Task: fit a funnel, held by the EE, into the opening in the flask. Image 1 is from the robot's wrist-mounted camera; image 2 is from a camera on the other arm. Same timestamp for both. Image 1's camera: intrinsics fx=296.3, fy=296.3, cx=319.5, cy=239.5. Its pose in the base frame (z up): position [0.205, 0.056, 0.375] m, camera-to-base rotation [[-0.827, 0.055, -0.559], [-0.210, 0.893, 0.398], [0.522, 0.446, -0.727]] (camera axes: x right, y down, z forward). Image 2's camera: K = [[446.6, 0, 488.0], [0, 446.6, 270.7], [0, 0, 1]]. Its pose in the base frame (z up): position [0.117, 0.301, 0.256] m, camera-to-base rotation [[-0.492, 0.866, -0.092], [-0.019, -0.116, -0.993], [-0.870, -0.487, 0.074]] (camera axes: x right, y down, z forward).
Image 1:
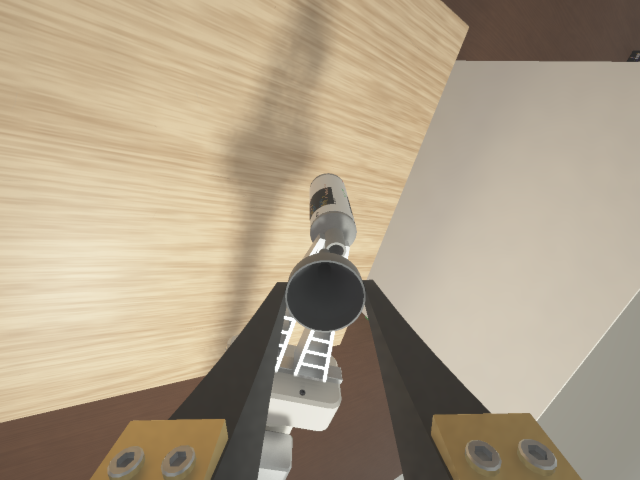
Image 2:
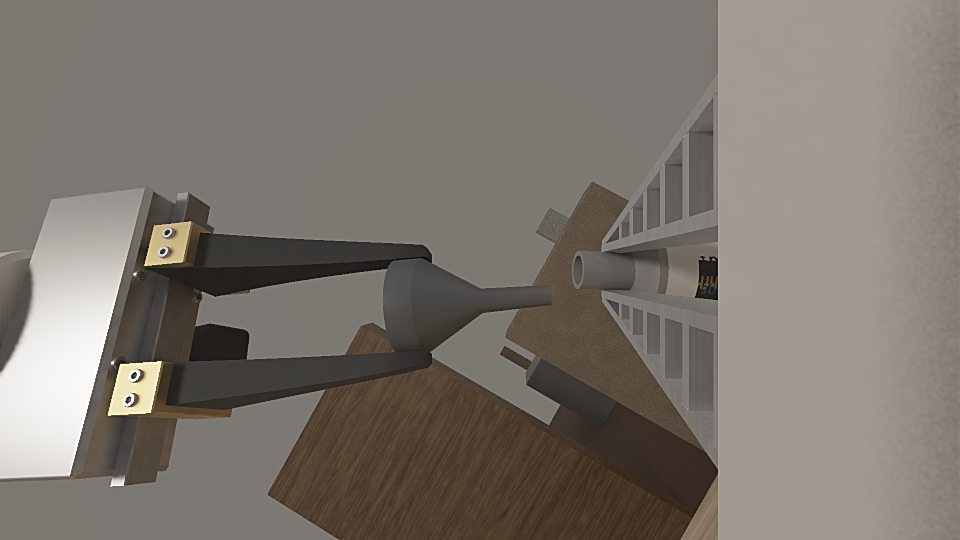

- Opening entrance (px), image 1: [335, 251]
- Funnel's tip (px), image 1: [324, 253]
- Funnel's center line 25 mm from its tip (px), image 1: [324, 269]
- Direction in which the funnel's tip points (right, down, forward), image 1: [0.00, -0.30, 0.95]
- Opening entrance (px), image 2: [577, 270]
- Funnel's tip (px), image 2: [550, 295]
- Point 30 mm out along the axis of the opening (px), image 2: [496, 267]
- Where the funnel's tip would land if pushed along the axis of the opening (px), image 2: [575, 295]
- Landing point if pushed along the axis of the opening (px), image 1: [323, 245]

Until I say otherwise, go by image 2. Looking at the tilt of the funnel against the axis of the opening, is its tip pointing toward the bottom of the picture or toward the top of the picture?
Up

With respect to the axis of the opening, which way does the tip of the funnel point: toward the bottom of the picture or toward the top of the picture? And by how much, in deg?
7° up

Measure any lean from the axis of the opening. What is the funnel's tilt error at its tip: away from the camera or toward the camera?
The tip is off by 14° toward the camera.

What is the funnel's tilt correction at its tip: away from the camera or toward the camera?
The tip needs 14° away from the camera.

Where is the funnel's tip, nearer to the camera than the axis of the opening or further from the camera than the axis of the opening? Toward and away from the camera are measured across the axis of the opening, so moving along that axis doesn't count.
Further
